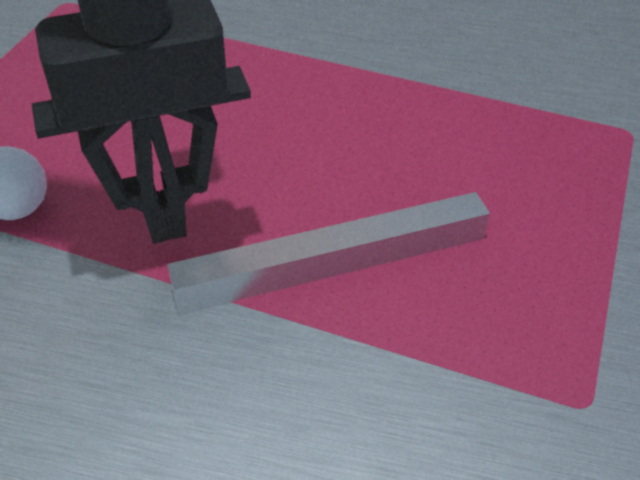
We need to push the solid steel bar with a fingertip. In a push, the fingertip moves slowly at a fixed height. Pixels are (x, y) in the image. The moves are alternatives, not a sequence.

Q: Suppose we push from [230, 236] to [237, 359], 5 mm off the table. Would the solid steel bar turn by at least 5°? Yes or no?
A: Yes

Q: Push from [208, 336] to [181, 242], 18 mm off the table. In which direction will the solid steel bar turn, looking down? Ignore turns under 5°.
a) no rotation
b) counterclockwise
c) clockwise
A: c

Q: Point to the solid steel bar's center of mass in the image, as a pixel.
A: [333, 250]

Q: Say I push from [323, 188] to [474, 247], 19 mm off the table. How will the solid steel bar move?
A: It slides, and turns clockwise by about 20° (seen from above).

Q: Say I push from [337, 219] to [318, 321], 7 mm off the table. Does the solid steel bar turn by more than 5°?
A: No

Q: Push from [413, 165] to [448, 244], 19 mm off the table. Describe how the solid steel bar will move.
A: It slides, and turns clockwise by about 20° (seen from above).
